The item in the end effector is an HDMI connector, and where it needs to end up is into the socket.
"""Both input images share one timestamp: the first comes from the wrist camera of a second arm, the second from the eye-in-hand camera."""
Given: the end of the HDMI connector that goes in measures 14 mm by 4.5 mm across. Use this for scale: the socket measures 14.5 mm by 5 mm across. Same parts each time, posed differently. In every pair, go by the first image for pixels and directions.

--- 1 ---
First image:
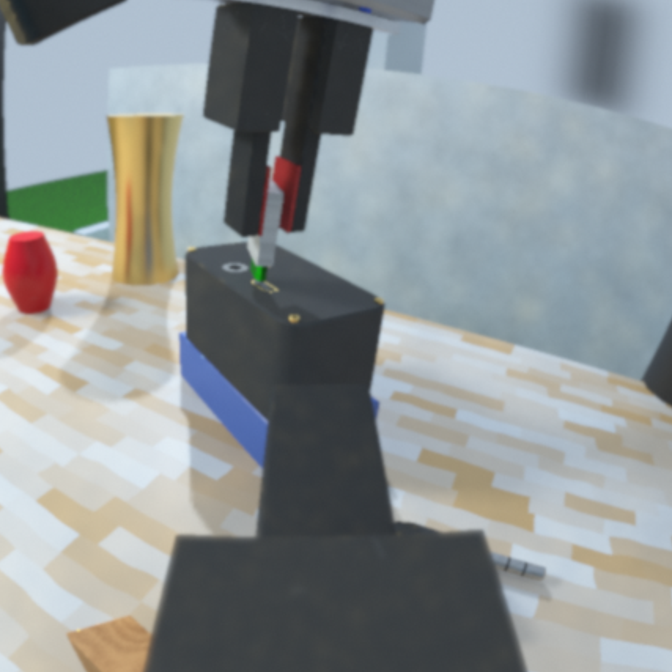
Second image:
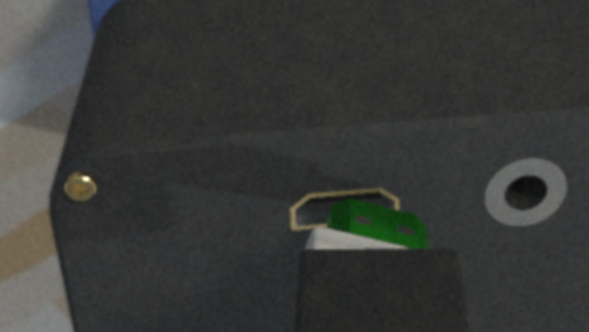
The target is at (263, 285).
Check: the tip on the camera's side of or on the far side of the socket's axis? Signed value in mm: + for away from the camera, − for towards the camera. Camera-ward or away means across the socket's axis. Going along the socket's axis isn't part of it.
3.3

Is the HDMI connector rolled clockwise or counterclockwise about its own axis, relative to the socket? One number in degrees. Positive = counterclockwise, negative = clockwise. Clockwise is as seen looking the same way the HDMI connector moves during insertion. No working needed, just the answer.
-17
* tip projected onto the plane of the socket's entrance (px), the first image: (257, 282)

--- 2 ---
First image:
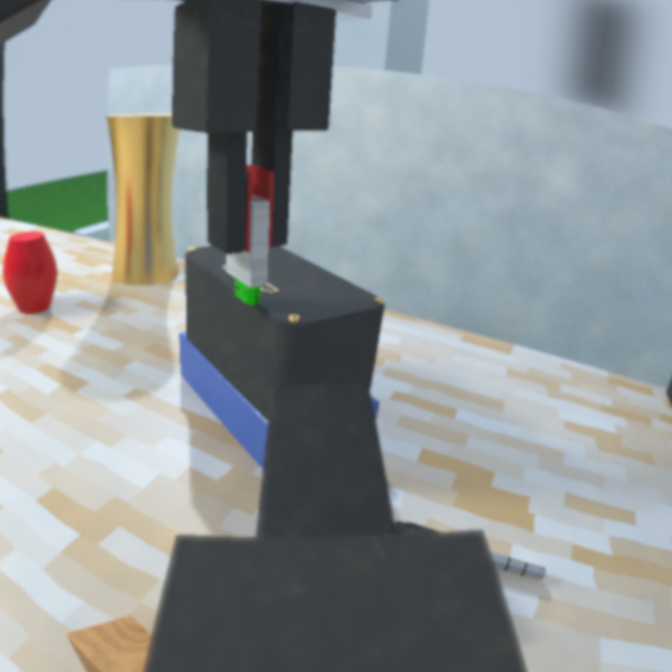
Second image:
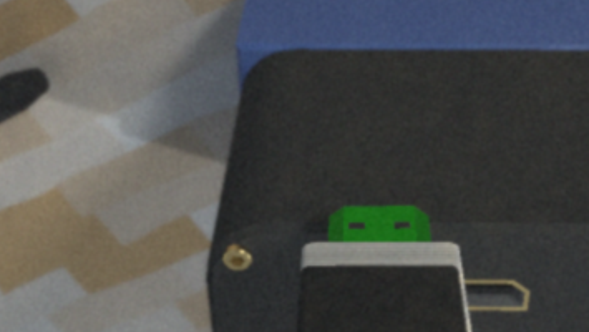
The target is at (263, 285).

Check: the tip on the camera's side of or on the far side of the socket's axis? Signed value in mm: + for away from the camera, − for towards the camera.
-22.4

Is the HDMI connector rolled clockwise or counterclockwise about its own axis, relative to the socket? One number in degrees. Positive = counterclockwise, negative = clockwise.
1
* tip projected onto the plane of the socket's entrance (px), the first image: (245, 304)
